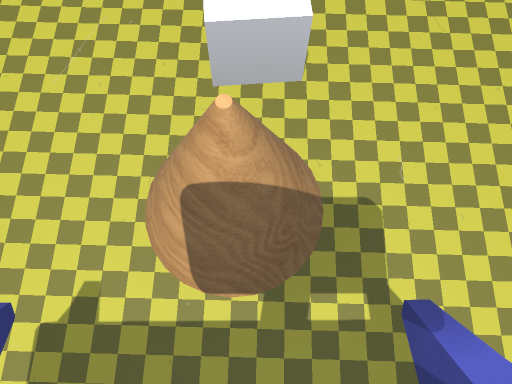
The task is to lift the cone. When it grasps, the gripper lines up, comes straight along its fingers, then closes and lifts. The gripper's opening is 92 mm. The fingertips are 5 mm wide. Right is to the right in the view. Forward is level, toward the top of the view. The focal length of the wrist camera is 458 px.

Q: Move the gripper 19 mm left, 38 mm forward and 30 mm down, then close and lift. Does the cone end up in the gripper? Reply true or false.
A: false

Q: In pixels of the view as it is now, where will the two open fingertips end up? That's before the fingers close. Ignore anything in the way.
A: (21, 203) and (302, 202)

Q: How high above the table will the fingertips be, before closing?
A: 27 mm

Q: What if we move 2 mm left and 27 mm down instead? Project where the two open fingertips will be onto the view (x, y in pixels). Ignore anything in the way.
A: (50, 322) and (365, 319)
